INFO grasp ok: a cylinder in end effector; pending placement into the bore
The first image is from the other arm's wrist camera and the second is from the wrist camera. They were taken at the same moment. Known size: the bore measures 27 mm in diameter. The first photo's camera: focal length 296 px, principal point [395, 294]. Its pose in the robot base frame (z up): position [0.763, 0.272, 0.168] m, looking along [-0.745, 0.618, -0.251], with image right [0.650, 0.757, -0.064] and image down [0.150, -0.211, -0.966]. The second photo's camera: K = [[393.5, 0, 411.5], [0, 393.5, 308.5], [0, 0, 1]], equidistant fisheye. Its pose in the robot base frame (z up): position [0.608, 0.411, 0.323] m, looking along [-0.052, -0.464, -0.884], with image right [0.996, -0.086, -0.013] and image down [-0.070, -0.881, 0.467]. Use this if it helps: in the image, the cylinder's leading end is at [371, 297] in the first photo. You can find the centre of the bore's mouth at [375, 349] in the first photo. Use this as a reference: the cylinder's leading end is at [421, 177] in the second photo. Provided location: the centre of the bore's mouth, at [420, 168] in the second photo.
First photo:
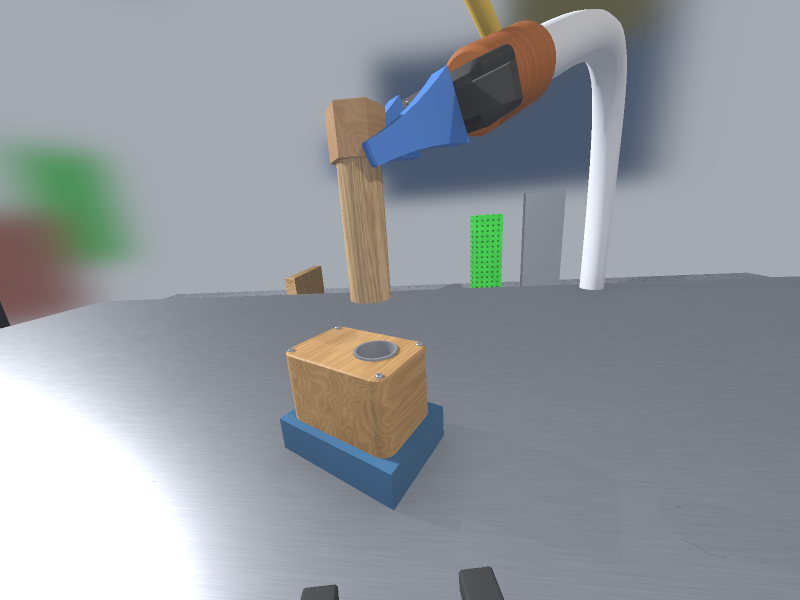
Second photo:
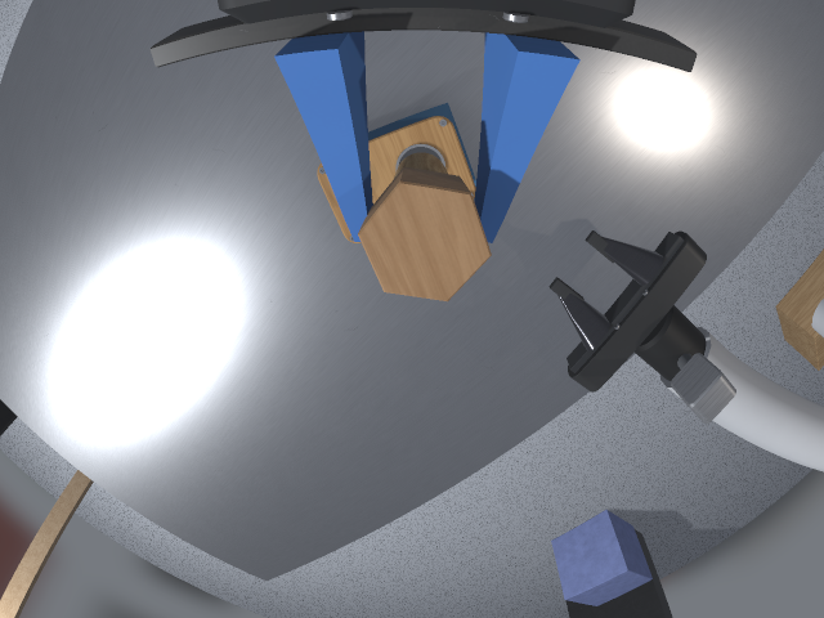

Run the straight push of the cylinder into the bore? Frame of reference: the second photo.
Yes. It's lined up and straight, so slide it straight in.
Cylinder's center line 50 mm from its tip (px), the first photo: [364, 219]
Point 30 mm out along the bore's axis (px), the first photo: [371, 307]
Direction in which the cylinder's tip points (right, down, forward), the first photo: [0.06, 0.97, 0.25]
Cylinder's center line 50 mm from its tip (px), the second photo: [422, 196]
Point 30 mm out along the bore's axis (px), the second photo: [421, 175]
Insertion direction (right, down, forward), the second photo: [0.01, -0.47, 0.88]
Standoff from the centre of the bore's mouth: 36.8 mm
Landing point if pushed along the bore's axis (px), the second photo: [420, 168]
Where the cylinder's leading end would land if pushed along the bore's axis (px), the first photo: [375, 349]
